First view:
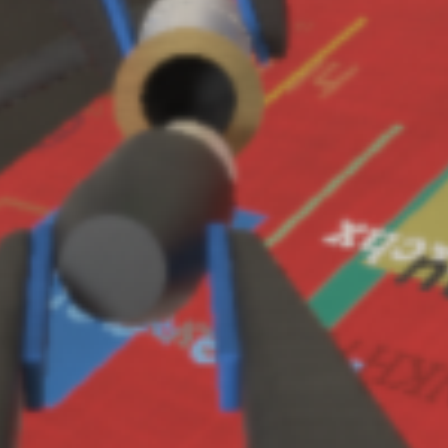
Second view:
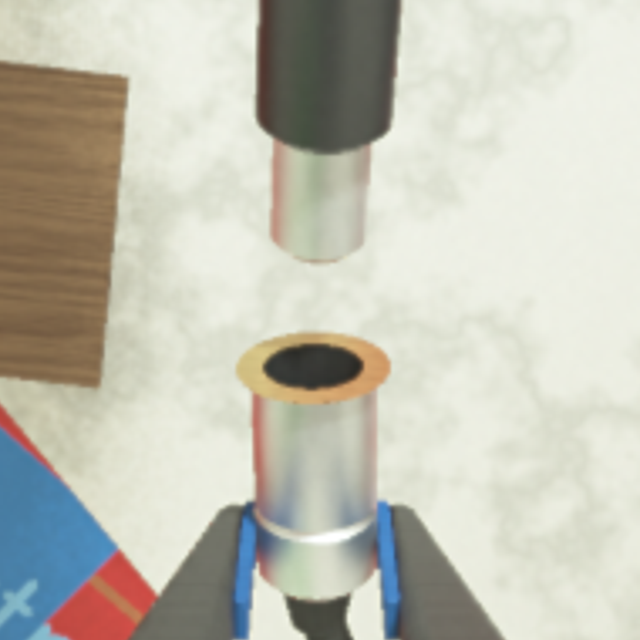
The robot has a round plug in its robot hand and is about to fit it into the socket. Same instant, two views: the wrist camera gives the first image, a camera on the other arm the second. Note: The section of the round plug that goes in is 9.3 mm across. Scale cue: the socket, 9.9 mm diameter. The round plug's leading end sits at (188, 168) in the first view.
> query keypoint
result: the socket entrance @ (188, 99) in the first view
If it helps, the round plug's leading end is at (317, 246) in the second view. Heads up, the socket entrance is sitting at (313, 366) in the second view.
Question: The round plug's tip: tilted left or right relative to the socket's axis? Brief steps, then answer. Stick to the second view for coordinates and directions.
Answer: Tip at (317, 246)
20 mm back along its center line: (327, 57)
If it were straight, that would be at (313, 45)
The difference has a component of 12.8 px right
At about 11.02 px/mm, that's 12.8 / 11.02 = 1.2 mm
Its back end leans asin(1.2 / 20) = 3° that way, so its tip points left
=> Left
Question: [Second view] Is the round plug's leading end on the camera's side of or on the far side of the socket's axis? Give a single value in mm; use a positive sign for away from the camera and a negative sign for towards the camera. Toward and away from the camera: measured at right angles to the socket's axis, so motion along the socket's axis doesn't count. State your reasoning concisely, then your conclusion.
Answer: The second view: tip at (317, 246), socket at (313, 366)
The first view: tip at (188, 168), socket at (188, 99)
Let g be the gap along the axis, d the offset away from the second view's camera, and s the offset to the right in the second view
s ≈ 0.6 mm
In the second view it looks 11.6 mm out along the axis: 0.89 g + 0.46 d = 11.6
In the first view it looks 6.5 mm out along the axis: 0.3 g + 0.86 d + 0.41 s = 6.5
Solving: g = 11.3 mm, d = 3.3 mm
=> 3.3
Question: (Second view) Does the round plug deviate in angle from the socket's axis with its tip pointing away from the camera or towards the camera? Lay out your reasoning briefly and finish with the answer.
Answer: If it were straight, the round plug would be seen about 67° from end-on
It's seen about 58° from end-on
Its back end leans 67 - 58 = 9° towards the camera, so its tip points away from the camera
=> Away
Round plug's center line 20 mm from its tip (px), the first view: (153, 214)
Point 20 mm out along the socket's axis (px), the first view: (179, 165)
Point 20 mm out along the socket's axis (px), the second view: (309, 174)
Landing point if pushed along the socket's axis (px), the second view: (319, 351)
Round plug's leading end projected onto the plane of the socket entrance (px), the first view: (193, 131)
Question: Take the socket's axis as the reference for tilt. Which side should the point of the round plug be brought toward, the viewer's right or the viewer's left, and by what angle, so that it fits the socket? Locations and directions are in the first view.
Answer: The viewer's left, 7°
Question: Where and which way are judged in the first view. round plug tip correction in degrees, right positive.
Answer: -7
